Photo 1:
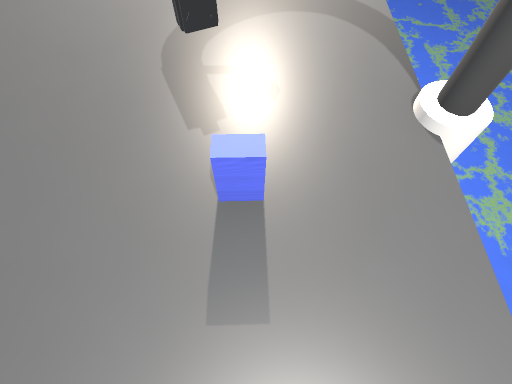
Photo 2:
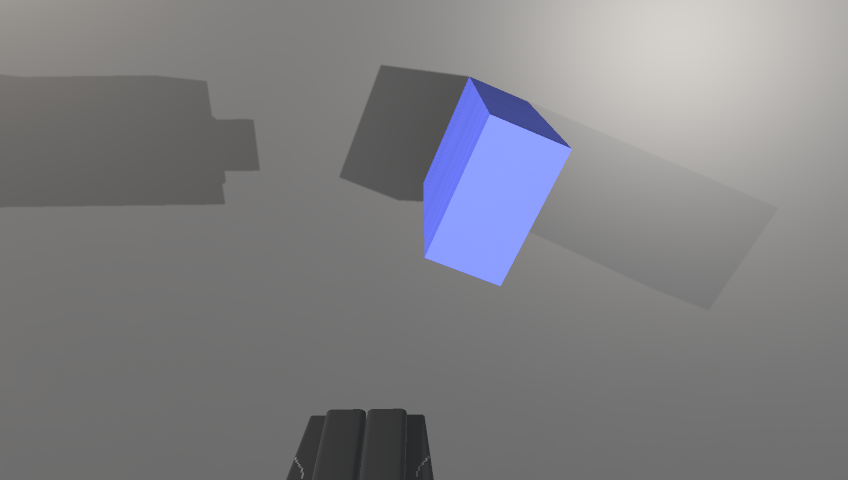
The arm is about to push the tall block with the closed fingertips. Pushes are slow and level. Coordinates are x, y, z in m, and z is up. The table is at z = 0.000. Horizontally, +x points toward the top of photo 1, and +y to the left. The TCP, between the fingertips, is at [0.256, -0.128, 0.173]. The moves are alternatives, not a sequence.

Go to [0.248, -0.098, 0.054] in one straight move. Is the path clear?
Yes.

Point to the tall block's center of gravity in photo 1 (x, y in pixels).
[240, 170]

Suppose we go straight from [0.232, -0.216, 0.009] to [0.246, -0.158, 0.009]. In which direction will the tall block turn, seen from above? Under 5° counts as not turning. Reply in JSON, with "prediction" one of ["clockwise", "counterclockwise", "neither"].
{"prediction": "counterclockwise"}
